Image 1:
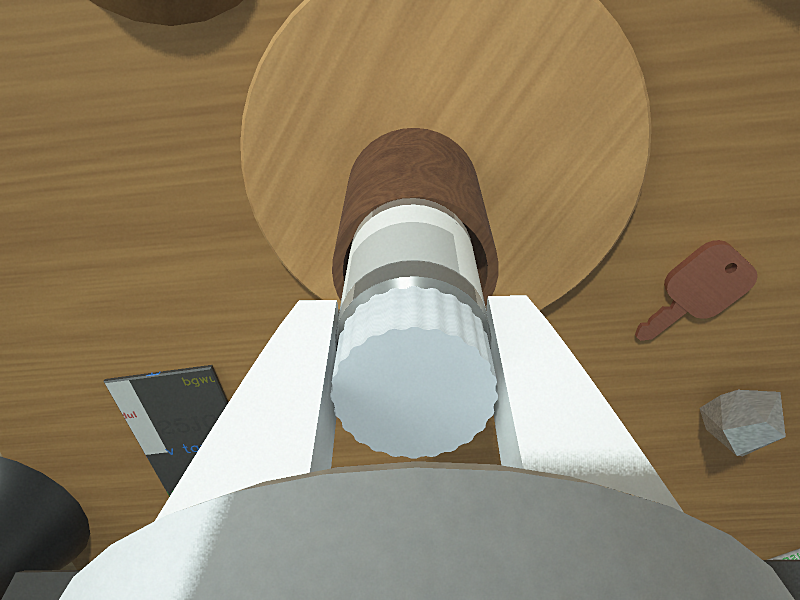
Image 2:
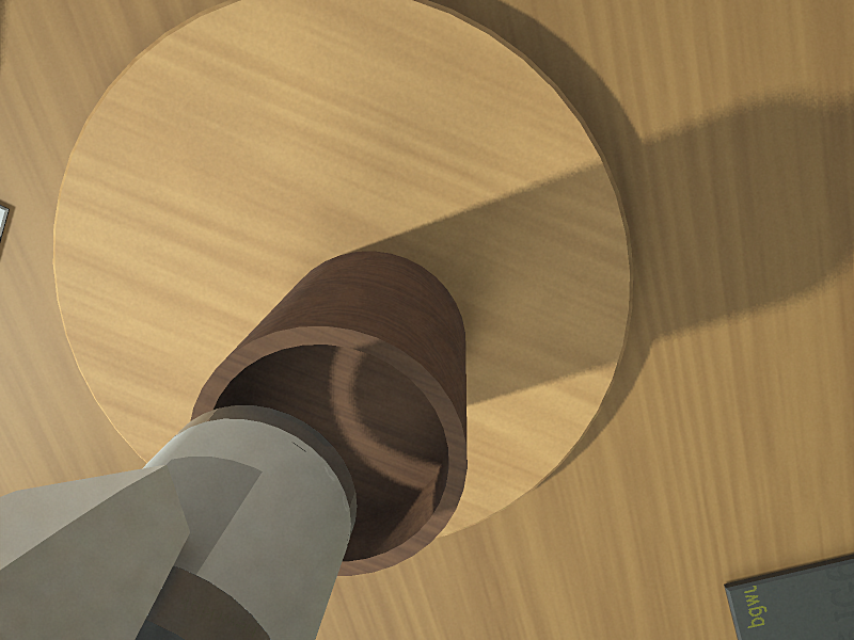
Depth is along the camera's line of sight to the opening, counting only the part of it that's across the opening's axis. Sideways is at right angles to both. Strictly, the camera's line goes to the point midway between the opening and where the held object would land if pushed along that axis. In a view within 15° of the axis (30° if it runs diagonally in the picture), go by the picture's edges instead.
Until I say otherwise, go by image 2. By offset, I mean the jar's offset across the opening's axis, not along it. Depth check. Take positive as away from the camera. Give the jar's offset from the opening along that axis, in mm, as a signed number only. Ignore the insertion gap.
+5.6
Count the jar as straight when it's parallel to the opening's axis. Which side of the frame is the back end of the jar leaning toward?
Left
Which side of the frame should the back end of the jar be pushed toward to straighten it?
Right
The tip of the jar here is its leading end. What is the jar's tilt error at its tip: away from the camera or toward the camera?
The tip is off by 2° toward the camera.
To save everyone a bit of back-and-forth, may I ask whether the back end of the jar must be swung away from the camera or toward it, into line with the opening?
Toward
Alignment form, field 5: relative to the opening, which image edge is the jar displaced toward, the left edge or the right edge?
Left edge
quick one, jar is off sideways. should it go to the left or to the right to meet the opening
to the right
